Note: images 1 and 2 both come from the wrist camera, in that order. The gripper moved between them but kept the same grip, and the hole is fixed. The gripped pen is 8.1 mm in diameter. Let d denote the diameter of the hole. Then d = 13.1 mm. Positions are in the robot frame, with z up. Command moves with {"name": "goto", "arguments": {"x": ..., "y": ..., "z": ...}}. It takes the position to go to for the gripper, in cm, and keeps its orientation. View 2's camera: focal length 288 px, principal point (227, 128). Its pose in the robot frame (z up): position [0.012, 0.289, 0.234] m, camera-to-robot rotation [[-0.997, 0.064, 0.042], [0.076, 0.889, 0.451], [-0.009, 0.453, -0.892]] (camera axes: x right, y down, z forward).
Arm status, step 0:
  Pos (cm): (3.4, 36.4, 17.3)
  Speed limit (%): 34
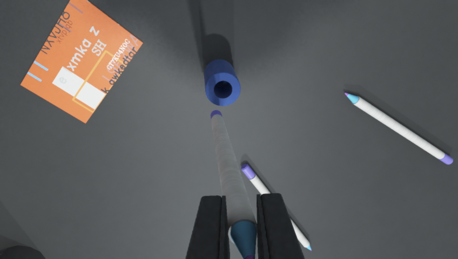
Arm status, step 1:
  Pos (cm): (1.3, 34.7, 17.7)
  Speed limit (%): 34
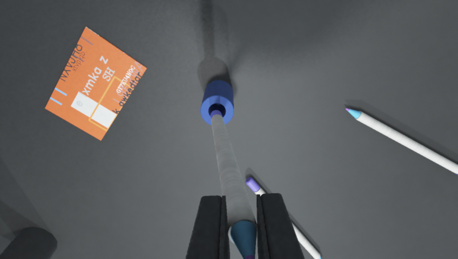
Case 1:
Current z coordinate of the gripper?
17.7
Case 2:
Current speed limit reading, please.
34%
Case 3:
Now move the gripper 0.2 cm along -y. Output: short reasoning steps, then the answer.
Now at (1.3, 34.7, 17.7)
Move by (0.0, -0.2, 0.0)
x: 1.3 + 0.0 = 1.3
y: 34.7 - 0.2 = 34.5
z: 17.7 + 0.0 = 17.7
So: {"name": "goto", "arguments": {"x": 1.3, "y": 34.5, "z": 17.7}}
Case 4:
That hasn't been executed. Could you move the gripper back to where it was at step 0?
{"name": "goto", "arguments": {"x": 3.4, "y": 36.4, "z": 17.3}}
